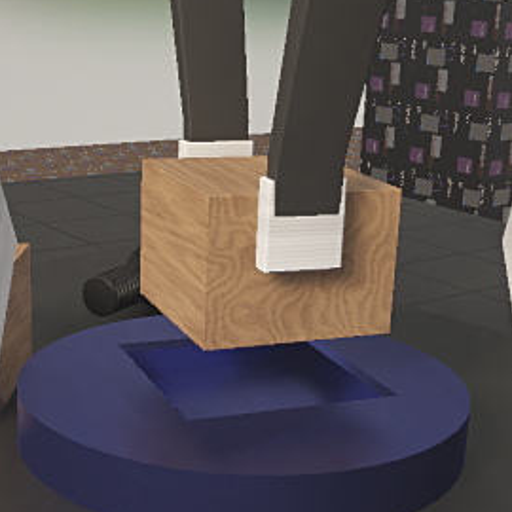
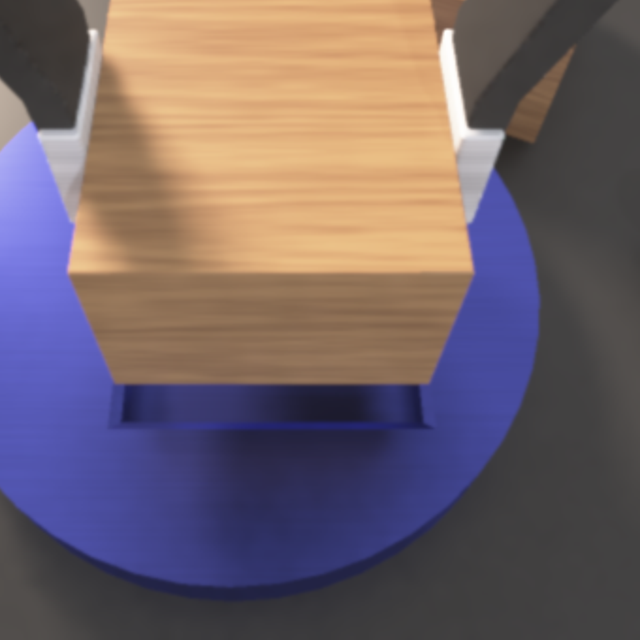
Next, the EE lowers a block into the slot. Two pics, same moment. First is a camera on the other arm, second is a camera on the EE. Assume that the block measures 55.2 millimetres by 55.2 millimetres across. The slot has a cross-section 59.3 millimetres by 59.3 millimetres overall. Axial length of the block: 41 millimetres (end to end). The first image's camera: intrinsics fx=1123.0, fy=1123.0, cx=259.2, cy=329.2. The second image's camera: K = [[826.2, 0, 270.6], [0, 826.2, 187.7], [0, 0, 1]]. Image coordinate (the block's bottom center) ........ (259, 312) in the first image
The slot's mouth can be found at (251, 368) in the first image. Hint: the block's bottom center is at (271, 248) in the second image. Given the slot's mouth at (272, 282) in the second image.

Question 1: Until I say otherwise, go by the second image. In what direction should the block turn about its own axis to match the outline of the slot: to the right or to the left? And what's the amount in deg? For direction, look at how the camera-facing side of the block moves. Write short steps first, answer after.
Across its bottom, its midline runs from (130, 249) to (413, 248)
Matched to the slot, that would run from (130, 249) to (413, 248)
So it's rolled about 0°
=> 0°
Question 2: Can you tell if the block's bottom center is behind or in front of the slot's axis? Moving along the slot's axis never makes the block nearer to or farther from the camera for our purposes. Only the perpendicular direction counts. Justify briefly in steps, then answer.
The second image: bottom at (271, 248), slot at (272, 282)
The first image: bottom at (259, 312), slot at (251, 368)
Let g be the gap along the axis, d the offset away from the second image's camera, and s the offset to the right in the second image
s ≈ -0.1 mm
In the second image it looks 6.6 mm out along the axis: 0.47 g + 0.89 d = 6.6
In the first image it looks 16.5 mm out along the axis: 0.94 g - 0.14 d + 0.31 s = 16.5
Solving: g = 17.3 mm, d = -1.7 mm
=> in front
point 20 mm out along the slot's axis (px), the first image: (254, 303)
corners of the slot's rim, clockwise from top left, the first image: (125, 345), (299, 330), (388, 393), (191, 416)
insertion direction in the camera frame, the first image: [-0.05, 0.95, 0.31]
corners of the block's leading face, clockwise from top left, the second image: (142, 137), (400, 136), (428, 384), (115, 384)
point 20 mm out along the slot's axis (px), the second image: (272, 234)
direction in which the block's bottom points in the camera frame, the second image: [0.00, 0.57, 0.82]
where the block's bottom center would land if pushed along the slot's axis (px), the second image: (271, 289)
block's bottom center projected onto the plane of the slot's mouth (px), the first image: (256, 368)
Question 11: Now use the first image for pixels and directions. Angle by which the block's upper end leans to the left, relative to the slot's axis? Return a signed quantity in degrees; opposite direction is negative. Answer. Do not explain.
0
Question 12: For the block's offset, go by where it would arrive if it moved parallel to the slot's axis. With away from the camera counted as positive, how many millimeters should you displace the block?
-0.6 mm
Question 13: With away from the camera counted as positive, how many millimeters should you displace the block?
-0.6 mm
